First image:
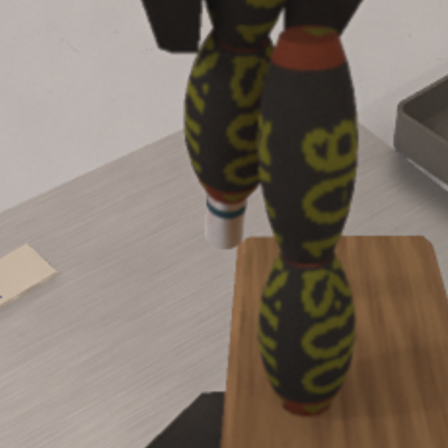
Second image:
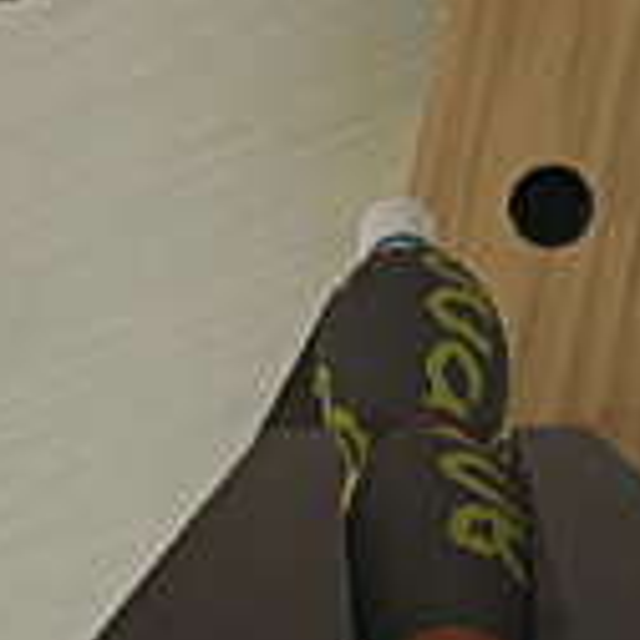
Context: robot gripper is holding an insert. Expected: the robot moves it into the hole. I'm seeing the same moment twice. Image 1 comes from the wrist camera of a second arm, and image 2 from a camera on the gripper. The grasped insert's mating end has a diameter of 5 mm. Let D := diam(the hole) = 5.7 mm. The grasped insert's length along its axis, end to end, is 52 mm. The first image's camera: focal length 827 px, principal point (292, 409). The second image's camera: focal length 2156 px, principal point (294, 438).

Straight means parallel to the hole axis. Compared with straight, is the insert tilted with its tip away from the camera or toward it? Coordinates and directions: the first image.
It's tilted with its tip away from the camera.
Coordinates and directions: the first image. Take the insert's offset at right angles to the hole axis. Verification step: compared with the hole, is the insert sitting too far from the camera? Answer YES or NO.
NO
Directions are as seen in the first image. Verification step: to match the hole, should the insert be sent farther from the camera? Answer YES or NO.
YES
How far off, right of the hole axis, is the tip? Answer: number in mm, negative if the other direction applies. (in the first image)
-11
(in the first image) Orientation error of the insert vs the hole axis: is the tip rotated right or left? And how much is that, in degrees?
left, 7°
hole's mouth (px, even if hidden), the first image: (302, 302)
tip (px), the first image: (223, 236)
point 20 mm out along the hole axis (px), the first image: (303, 171)
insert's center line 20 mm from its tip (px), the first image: (234, 110)
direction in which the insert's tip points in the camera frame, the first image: [-0.13, 0.53, 0.84]
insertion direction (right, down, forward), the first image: [0.01, 0.76, 0.65]
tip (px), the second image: (397, 230)
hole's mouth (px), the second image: (551, 206)
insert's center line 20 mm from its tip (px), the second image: (413, 376)
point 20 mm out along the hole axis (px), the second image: (566, 243)
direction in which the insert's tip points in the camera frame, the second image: [-0.01, -0.52, 0.86]
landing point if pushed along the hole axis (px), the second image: (400, 209)
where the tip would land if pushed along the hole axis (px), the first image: (228, 312)
